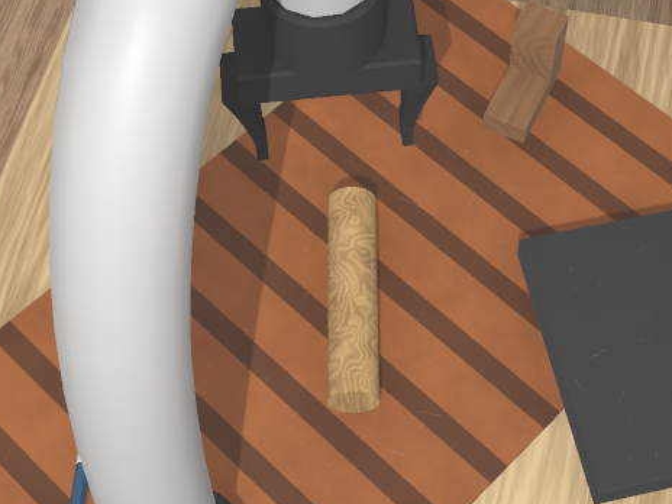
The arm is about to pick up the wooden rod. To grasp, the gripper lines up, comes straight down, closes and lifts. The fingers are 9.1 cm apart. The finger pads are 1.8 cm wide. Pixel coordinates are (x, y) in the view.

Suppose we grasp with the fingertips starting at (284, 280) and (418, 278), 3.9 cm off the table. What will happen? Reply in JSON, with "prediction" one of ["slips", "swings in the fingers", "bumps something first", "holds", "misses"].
{"prediction": "misses"}
